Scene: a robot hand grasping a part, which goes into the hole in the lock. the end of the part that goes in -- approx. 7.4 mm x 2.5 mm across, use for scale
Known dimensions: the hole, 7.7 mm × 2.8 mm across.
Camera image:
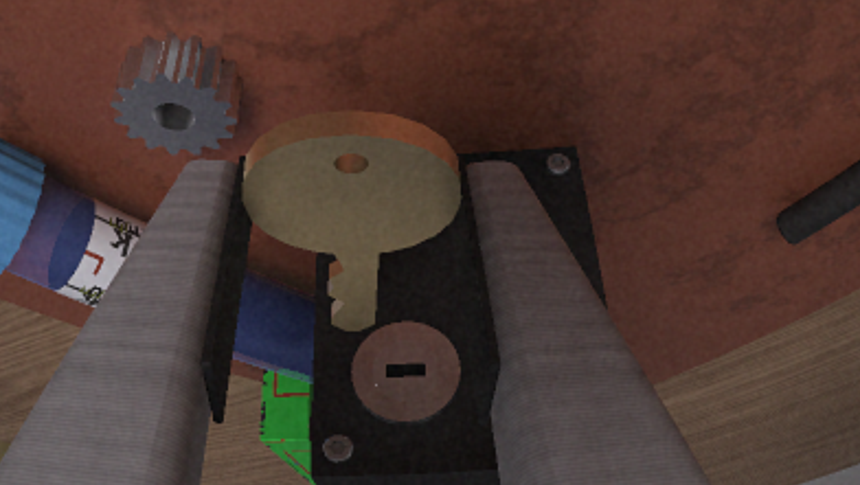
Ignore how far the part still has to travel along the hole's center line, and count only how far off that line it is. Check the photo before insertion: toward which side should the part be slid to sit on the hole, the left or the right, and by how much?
The right, 8 mm
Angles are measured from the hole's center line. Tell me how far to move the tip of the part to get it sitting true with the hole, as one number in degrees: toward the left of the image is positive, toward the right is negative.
-5°
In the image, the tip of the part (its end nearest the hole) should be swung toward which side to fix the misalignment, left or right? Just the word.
right
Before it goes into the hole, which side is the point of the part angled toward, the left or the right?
It's angled toward the left.
